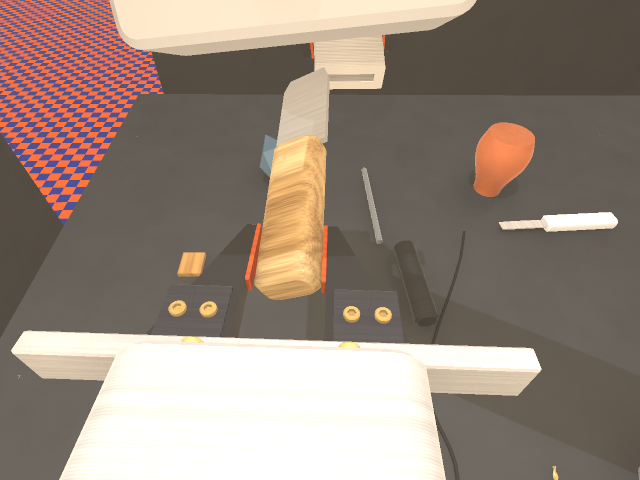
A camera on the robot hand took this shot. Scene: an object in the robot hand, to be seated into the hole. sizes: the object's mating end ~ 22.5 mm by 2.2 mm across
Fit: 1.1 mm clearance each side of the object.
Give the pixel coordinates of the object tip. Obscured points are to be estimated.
(307, 75)

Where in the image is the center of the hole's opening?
(349, 78)

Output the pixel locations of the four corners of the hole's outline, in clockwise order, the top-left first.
(324, 75), (374, 74), (373, 81), (324, 82)

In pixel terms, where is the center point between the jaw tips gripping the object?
(292, 230)

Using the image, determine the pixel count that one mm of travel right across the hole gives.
2.0

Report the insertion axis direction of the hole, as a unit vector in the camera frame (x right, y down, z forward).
[-0.01, -0.92, 0.38]

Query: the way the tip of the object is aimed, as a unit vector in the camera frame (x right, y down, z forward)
[0.04, -0.83, 0.56]

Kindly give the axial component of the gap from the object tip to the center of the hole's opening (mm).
6.8 mm

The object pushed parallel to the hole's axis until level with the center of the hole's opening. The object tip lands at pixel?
(307, 64)

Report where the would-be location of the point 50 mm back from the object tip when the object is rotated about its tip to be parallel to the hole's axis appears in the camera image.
(307, 165)

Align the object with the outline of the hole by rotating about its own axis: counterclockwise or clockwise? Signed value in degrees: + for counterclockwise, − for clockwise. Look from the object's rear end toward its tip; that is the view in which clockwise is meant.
-26.3

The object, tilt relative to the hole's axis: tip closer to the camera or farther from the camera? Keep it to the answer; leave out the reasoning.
Farther

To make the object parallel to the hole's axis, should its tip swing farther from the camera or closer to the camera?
Closer

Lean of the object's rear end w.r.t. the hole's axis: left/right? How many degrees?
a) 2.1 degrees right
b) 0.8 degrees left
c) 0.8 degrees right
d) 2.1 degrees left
d

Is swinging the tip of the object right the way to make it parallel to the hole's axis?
No

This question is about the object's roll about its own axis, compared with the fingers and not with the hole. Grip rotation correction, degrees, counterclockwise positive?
-26.3°

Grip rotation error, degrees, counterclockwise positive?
+26.3°

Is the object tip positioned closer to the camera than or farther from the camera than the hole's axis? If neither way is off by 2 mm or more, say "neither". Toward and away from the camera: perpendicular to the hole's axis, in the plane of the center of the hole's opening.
Closer

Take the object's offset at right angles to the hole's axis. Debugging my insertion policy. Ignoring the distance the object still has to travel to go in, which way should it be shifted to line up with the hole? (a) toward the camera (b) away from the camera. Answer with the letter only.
b

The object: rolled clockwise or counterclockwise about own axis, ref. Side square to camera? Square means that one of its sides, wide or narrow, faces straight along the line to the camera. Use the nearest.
Counterclockwise
